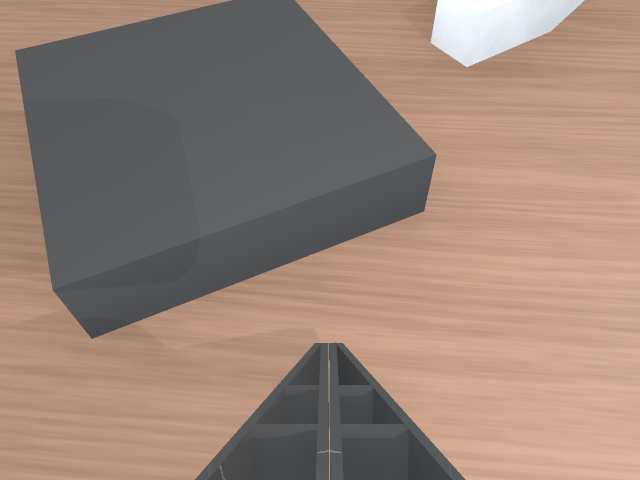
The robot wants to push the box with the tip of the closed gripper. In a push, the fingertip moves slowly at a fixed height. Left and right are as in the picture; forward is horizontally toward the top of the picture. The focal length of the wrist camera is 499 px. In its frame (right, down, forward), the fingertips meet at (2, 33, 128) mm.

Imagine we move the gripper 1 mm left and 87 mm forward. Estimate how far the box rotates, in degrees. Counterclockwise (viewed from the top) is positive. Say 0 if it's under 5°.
25
